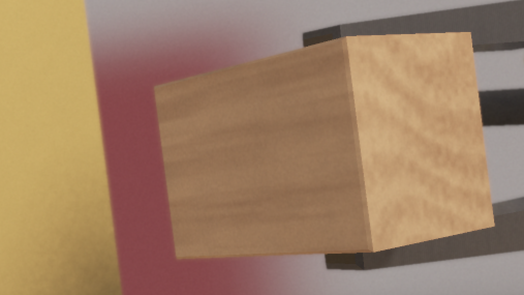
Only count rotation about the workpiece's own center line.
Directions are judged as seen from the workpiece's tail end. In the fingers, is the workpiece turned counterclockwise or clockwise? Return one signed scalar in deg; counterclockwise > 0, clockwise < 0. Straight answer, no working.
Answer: -2.2
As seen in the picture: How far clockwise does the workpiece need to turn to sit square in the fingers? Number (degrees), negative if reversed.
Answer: 2.2
